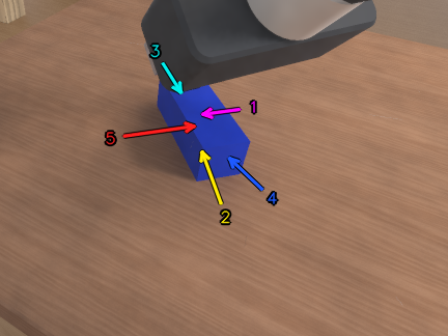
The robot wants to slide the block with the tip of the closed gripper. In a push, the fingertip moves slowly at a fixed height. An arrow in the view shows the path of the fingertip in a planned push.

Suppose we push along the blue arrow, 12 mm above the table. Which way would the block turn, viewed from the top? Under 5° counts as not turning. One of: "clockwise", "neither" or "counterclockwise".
neither
